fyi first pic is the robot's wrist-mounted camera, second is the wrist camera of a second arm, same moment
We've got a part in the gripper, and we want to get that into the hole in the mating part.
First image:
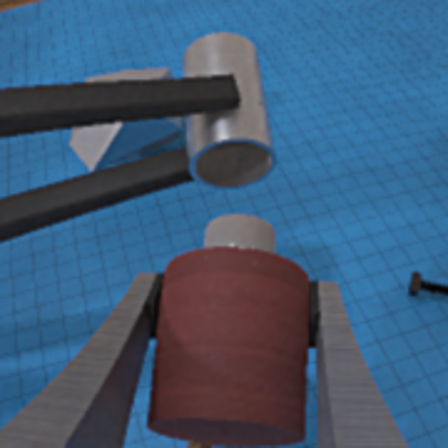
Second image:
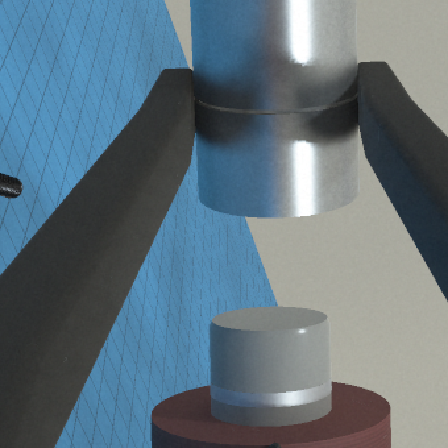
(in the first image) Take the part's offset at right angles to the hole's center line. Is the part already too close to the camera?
No
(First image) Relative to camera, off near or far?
Far
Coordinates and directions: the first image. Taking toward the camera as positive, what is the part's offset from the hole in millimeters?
-2.0 mm
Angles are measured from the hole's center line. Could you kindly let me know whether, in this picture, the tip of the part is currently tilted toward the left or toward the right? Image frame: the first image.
The tip is tilted toward the right.
